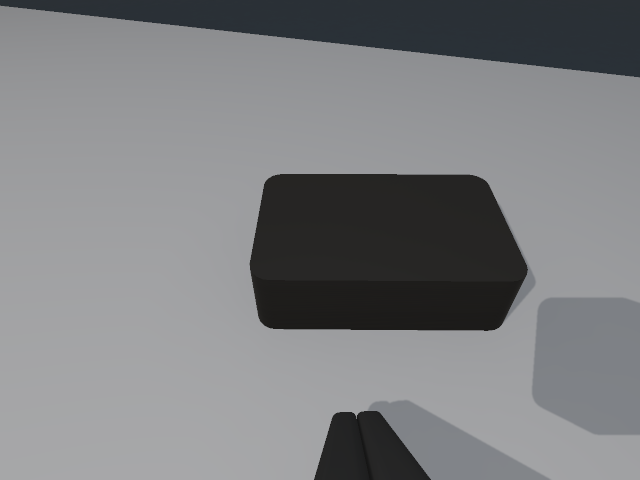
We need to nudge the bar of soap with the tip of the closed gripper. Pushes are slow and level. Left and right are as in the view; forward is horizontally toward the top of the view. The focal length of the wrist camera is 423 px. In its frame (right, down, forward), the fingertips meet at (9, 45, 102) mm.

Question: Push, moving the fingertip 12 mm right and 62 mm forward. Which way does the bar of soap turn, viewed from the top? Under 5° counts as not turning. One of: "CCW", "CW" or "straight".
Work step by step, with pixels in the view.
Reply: The push goes from (356, 426) to (380, 247).
In the view, it goes mostly up.
The center of mass is at (378, 246). Projected to the push's height, it's at (378, 241).
The push's line passes through the center of mass.
Pushing up, through the center of mass, slides it with almost no turn.
Answer: straight

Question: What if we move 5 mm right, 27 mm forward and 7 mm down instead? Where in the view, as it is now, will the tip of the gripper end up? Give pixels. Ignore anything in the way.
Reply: (365, 343)
